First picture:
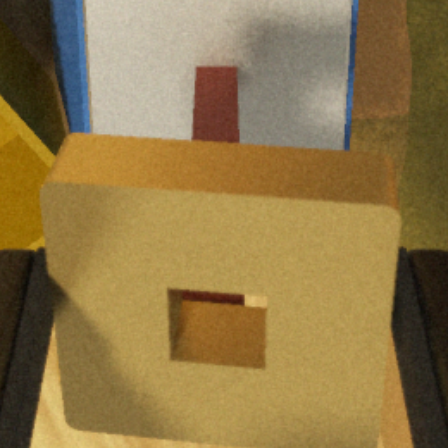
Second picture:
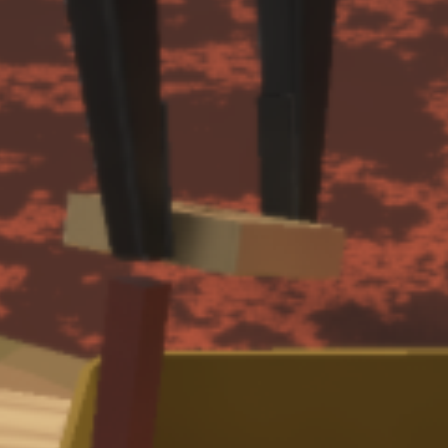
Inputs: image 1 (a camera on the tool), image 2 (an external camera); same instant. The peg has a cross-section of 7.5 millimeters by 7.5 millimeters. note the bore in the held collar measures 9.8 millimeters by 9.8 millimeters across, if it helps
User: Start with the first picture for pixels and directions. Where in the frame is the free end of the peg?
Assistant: [213, 324]
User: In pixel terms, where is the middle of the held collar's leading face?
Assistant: [226, 270]
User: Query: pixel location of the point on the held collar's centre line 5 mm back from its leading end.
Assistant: [221, 304]
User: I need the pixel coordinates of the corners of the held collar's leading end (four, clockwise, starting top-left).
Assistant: [62, 129], [396, 151], [373, 395], [85, 368]
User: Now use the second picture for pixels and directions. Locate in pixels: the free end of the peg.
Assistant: [140, 280]
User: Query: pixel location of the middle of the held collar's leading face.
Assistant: [203, 261]
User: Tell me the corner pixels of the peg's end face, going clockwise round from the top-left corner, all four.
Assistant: [109, 278], [136, 273], [171, 283], [145, 287]
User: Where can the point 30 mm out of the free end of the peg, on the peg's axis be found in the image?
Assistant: [160, 104]
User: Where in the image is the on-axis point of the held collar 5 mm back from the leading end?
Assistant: [207, 231]
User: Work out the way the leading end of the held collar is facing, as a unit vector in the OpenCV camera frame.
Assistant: [-0.14, 0.99, 0.10]
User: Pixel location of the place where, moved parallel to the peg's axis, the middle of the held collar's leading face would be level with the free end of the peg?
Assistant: [198, 298]
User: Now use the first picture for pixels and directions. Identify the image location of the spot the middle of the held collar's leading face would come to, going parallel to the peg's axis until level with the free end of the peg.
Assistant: [226, 233]
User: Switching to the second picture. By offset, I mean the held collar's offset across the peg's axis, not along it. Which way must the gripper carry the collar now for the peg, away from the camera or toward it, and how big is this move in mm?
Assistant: Away from the camera, 8.8 mm.
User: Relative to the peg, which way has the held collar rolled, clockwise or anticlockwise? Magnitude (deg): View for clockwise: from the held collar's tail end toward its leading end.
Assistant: 0 degrees
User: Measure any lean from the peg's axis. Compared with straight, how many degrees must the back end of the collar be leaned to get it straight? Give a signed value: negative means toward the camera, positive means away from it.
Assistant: -8°
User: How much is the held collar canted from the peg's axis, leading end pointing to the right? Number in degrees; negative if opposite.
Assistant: -1
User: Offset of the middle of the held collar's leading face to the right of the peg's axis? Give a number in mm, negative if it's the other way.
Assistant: 9.9
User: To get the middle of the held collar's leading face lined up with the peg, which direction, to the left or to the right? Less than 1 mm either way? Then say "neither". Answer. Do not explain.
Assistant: Left
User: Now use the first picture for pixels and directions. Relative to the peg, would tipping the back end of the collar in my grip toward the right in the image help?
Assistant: Yes
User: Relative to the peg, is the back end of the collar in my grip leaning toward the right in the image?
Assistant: No
